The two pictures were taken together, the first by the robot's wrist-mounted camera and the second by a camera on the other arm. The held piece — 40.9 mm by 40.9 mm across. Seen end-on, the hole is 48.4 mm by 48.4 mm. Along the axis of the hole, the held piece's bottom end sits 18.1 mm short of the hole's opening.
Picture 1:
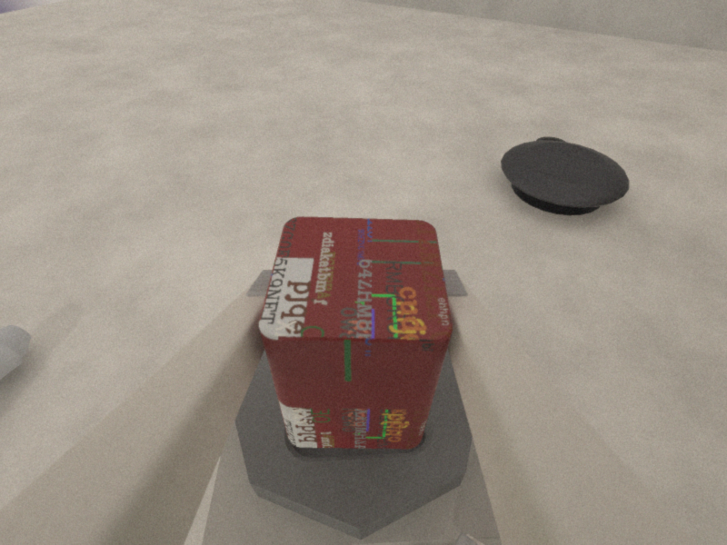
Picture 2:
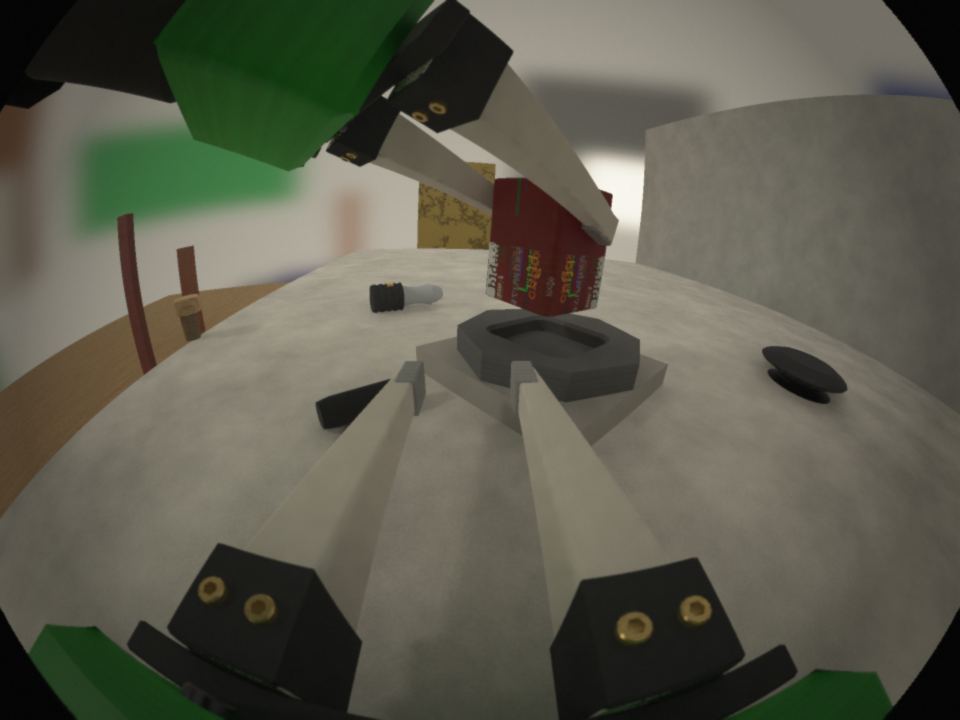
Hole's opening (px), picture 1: [358, 388]
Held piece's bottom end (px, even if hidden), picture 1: [356, 386]
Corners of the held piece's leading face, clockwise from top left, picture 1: [304, 336], [412, 338], [421, 448], [287, 446]
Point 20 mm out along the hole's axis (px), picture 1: [356, 358]
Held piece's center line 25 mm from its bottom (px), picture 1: [357, 342]
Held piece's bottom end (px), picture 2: [541, 300]
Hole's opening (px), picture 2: [549, 333]
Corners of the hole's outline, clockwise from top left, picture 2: [483, 328], [542, 315], [612, 338], [560, 359]
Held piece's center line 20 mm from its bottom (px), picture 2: [547, 258]
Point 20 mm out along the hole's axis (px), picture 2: [554, 294]
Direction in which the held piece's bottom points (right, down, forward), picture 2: [-0.07, 0.90, 0.42]
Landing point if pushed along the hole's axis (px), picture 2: [538, 336]
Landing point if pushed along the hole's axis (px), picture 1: [358, 411]

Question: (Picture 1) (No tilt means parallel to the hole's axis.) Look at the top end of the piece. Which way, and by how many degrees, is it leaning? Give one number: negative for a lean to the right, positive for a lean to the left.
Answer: -2°

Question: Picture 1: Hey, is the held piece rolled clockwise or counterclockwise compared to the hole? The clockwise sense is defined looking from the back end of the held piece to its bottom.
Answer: Clockwise

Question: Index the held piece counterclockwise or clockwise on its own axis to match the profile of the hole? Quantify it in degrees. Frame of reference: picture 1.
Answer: 3 deg counterclockwise

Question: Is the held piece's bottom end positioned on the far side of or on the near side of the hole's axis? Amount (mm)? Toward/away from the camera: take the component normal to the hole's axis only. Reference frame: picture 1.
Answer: 9.5 mm to the near side

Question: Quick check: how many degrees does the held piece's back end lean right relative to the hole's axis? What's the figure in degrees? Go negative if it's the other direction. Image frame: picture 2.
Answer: 2

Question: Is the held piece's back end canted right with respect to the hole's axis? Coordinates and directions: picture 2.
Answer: Yes

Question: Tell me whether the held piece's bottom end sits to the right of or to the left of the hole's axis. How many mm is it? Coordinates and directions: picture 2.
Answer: 5.7 mm left
